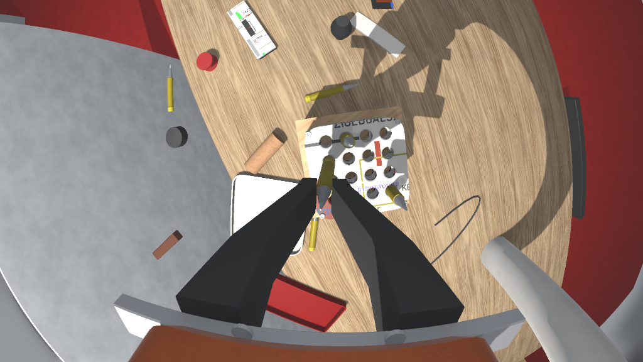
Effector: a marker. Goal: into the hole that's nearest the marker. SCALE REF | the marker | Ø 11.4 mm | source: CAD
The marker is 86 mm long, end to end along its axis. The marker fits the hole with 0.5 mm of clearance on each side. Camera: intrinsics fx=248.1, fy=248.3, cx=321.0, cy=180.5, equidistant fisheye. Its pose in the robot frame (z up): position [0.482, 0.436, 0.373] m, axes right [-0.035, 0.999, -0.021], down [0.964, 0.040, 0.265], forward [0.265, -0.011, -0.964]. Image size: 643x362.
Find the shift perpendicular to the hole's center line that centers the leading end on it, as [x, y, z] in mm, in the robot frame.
[0.9, 0.5, 0.0]

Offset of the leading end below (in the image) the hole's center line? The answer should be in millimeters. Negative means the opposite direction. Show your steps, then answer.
Leading end at [328, 163], hole at [329, 161]
Gap along the axis ≈ 16.7 mm
Pushed straight in, it lands at [328, 160]
Its miss has a component of 0.9 px up in the image
Scale that way ≈ 1.01 px/mm
Offset = 0.9 / 1.01 = 0.9 mm
Answer: -0.9

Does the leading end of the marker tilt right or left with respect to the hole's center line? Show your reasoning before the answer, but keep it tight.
Leading end at [328, 163]
50 mm back along its center line: [324, 185]
If it were straight, that would be at [329, 177]
The difference has a component of 4.4 px left
At about 1.39 px/mm, that's 4.4 / 1.39 = 3.2 mm
Its rear end leans asin(3.2 / 50) = 4° that way, so its leading end points right
Answer: Right

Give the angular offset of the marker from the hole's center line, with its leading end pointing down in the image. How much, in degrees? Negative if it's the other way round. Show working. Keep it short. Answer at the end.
Leading end at [328, 163]
50 mm back along its center line: [324, 185]
If it were straight, that would be at [329, 177]
The difference has a component of 8.0 px down in the image
At about 1.34 px/mm, that's 8.0 / 1.34 = 6.0 mm
Its rear end leans asin(6.0 / 50) = 7° that way, so its leading end points up in the image
Answer: -7

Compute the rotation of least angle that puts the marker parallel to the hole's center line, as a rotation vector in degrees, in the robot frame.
[-3, -7, 0]
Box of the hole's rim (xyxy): [322, 155, 335, 167]
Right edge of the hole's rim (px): [335, 161]
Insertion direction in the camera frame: [0.02, -0.26, 0.96]
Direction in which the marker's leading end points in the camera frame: [0.08, -0.38, 0.92]
